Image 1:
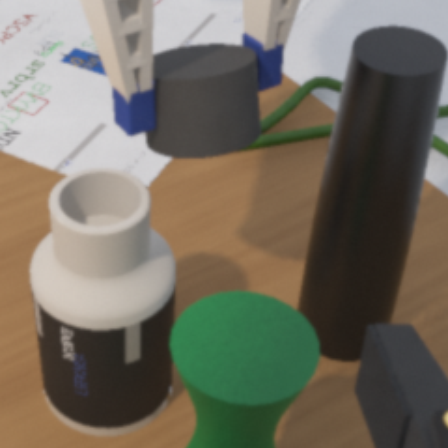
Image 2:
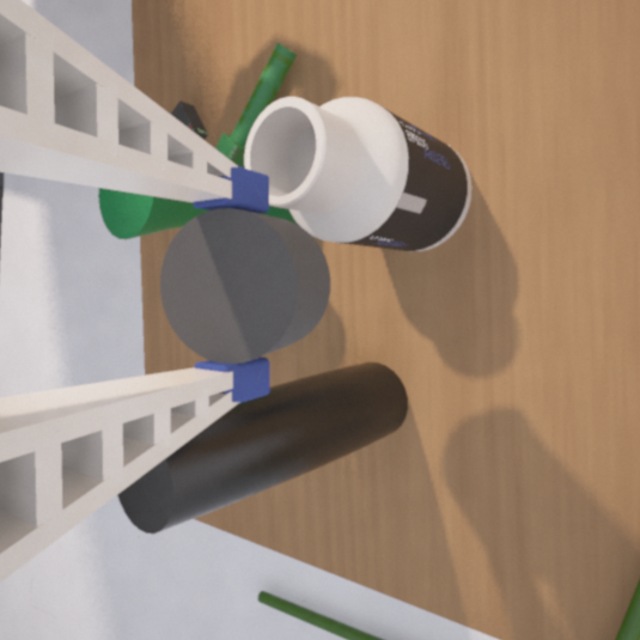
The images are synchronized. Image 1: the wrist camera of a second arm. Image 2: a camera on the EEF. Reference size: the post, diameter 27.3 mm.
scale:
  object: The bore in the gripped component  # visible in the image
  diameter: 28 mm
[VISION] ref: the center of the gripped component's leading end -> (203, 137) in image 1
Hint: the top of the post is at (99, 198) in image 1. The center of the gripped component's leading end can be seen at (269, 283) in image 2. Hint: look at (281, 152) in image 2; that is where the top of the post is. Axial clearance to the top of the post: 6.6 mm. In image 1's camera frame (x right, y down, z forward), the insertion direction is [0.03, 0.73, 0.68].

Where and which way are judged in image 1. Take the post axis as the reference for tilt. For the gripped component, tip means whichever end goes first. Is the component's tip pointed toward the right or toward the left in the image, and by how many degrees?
Toward the right, 7°

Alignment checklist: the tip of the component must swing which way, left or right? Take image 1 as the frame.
left

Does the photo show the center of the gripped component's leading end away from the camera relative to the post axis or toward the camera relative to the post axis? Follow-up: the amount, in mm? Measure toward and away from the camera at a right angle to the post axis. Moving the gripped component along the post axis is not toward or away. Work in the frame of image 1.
away, 18 mm

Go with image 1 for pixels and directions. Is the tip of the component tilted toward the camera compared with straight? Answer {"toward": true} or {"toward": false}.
{"toward": true}

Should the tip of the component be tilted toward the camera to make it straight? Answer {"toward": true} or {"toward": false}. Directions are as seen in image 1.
{"toward": false}
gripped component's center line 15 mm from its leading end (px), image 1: (198, 85)
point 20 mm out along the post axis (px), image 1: (97, 138)
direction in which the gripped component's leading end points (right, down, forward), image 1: [0.14, 0.89, 0.43]
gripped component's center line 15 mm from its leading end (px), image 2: (240, 285)
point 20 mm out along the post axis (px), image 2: (222, 133)
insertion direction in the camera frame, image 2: [0.62, -0.03, 0.78]
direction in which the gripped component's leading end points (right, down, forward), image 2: [0.35, -0.08, 0.93]
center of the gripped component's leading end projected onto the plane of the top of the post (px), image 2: (286, 283)
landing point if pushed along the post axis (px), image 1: (202, 155)
